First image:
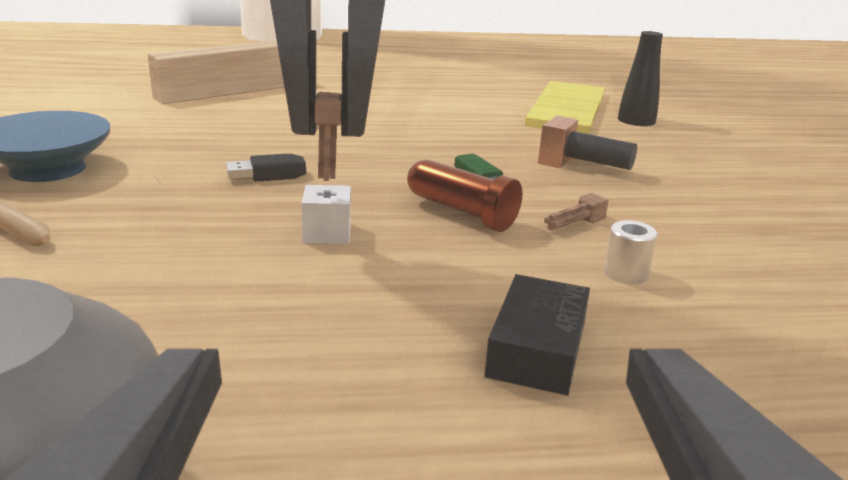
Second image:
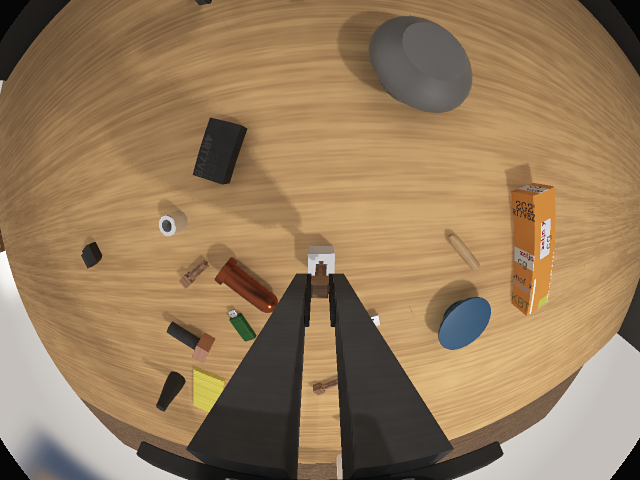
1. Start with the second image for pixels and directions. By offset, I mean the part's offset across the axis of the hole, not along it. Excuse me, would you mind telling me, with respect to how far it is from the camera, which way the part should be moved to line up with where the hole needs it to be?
Farther from the camera

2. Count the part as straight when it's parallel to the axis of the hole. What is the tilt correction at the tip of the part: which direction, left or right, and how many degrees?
Left, 2°

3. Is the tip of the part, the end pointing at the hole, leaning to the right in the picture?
Yes
